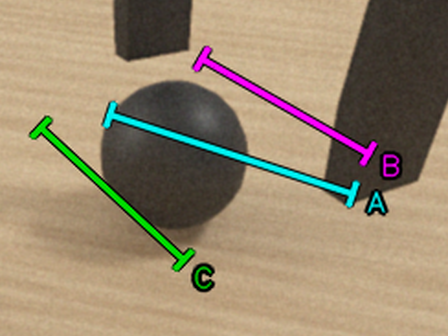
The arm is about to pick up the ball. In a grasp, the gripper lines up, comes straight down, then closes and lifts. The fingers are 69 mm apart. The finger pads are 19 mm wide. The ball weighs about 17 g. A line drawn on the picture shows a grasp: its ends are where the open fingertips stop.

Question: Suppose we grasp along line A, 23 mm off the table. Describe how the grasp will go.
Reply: It's held firmly, and lifts cleanly.
